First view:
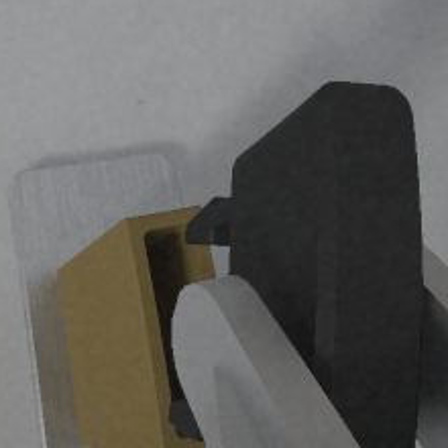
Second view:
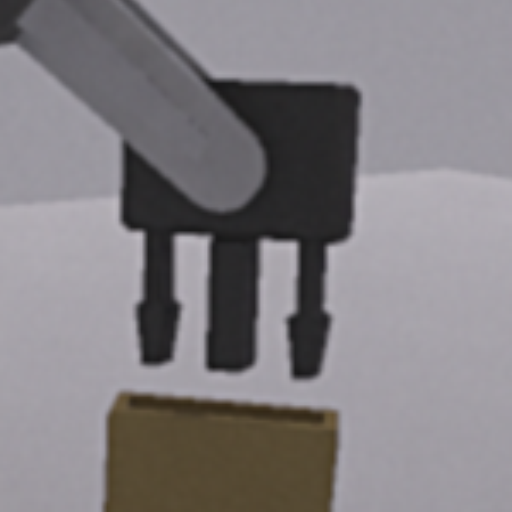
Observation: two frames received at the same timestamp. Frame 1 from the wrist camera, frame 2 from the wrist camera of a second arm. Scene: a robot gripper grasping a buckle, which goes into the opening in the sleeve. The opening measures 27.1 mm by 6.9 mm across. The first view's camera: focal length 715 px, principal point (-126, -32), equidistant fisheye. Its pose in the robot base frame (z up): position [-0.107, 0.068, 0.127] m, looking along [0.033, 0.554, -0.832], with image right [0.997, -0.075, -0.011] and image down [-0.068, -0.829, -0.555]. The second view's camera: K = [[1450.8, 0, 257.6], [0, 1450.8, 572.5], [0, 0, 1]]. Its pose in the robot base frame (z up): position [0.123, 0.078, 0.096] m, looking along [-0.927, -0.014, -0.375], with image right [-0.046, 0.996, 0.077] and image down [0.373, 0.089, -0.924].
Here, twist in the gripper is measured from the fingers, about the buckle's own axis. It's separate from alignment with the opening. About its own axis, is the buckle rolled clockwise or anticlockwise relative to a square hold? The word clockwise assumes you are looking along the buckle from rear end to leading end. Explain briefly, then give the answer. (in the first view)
Across its leading end, its midline runs from (193, 424) to (210, 223)
Square in the fingers, that would run from (219, 420) to (187, 225)
So it's rolled about 15° clockwise
Final answer: clockwise
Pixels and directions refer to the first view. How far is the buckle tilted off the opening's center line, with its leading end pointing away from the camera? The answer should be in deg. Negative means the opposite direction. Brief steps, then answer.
If it were straight, the buckle would be seen about 25° from end-on
It's seen about 20° from end-on
Its rear end leans 25 - 20 = 5° nearer to the camera, so its leading end points further from the camera
Final answer: 5
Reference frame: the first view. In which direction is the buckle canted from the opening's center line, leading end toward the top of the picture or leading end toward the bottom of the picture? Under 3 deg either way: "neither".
neither
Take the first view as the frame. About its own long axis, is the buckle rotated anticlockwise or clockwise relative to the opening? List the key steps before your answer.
Across its leading end, its midline runs from (193, 424) to (210, 223)
Matched to the opening, that would run from (219, 420) to (186, 225)
So it's rolled about 15° clockwise
Final answer: clockwise
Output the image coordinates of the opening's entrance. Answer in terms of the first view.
(186, 329)
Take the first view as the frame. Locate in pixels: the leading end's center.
(204, 323)
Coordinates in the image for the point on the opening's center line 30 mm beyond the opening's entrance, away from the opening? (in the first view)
(316, 288)
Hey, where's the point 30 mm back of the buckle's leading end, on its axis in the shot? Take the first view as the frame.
(330, 294)
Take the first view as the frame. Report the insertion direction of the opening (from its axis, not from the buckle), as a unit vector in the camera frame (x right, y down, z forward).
[0.01, 0.55, 0.83]
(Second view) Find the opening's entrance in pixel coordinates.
(226, 409)
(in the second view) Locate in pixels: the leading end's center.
(230, 369)
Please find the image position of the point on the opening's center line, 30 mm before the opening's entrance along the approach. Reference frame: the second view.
(242, 186)
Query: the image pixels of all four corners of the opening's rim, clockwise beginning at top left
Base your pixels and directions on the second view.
(131, 394), (324, 411), (324, 425), (124, 407)
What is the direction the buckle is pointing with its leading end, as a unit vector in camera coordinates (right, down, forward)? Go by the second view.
[-0.04, 0.95, 0.30]
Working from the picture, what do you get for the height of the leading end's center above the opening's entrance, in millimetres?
5.6 mm
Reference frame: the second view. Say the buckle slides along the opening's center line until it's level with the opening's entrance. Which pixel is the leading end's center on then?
(227, 409)
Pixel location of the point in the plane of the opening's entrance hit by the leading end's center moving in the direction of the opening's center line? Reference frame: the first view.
(186, 328)
